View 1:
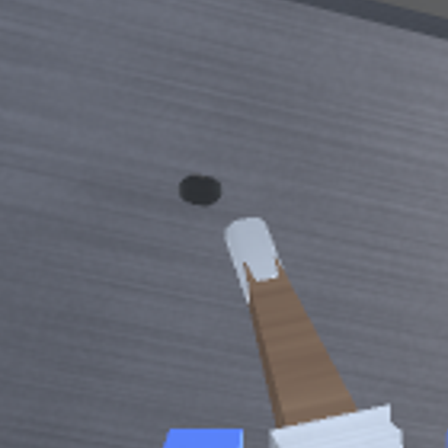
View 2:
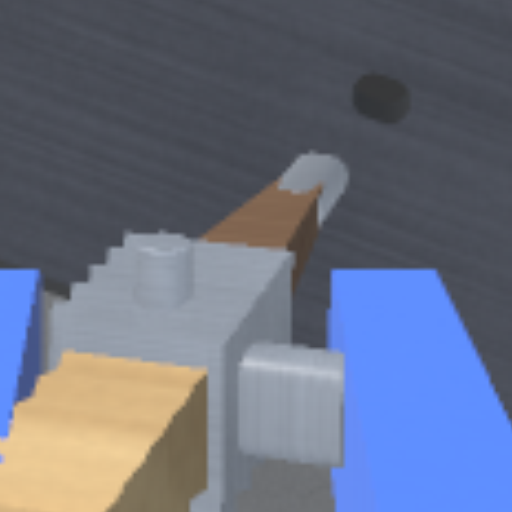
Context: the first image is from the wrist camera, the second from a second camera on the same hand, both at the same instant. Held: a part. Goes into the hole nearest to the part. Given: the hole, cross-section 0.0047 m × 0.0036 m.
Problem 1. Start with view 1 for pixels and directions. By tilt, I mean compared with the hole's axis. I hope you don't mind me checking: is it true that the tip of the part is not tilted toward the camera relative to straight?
No
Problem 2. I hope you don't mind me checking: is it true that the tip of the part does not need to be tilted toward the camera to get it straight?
Yes
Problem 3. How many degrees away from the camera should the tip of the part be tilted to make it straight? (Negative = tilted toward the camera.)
3°
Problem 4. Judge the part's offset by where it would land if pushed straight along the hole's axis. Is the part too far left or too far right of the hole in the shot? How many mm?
Right, 4 mm
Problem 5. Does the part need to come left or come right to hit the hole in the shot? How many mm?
Left, 4 mm
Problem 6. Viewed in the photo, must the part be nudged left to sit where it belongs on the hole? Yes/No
Yes
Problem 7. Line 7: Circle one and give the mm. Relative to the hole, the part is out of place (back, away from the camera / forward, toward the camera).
Forward, toward the camera, 2 mm
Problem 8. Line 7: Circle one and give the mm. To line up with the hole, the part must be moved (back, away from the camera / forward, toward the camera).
Back, away from the camera, 2 mm
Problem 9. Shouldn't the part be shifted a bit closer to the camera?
No
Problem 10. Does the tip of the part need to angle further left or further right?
Further right
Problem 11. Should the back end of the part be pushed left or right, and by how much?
Left, 9°
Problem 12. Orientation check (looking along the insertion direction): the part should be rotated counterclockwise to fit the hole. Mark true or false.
False
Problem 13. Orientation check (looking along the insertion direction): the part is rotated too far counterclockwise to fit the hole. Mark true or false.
True
